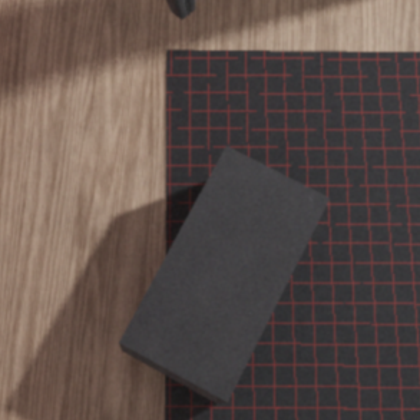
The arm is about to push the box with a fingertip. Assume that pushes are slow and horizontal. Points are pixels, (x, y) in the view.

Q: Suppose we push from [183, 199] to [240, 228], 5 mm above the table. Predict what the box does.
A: It slides, and turns clockwise by about 20° (seen from above).
